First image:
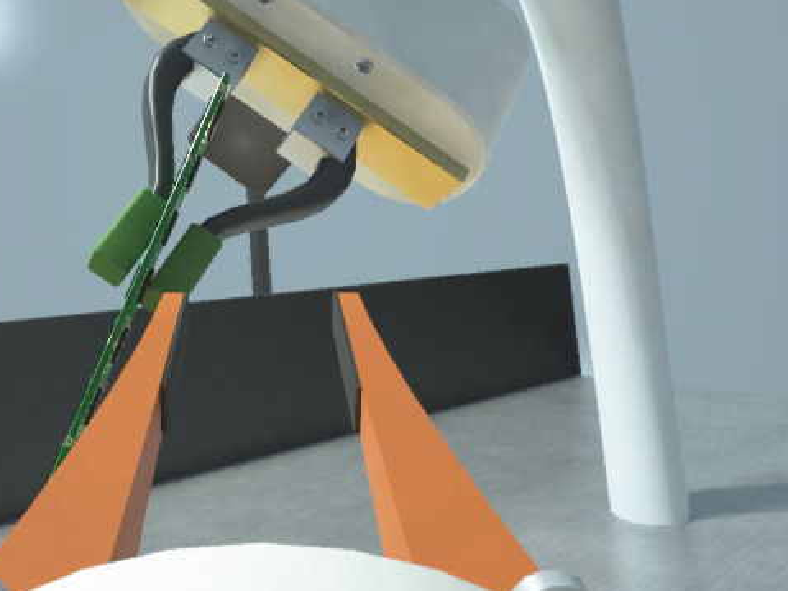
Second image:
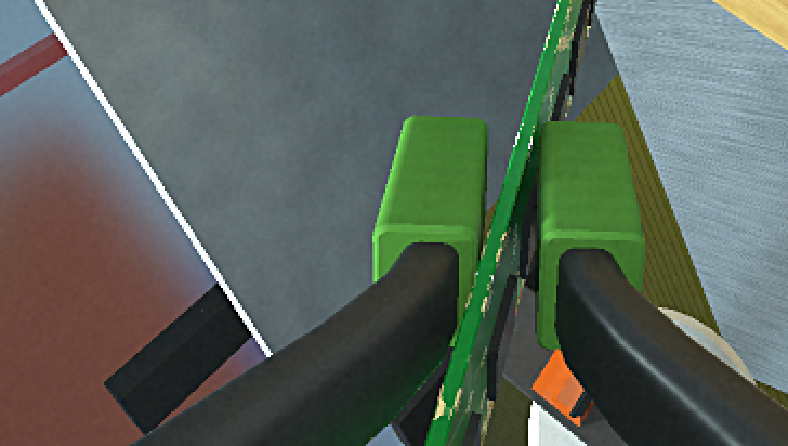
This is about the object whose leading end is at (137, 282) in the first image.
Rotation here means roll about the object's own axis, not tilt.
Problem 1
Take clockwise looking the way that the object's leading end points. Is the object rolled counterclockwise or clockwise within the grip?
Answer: clockwise
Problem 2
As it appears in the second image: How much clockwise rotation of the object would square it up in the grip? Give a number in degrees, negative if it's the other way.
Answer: -12
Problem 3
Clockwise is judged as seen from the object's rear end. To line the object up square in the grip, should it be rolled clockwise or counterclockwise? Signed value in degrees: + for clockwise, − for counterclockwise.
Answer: -12
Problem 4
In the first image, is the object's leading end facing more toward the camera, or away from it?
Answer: toward
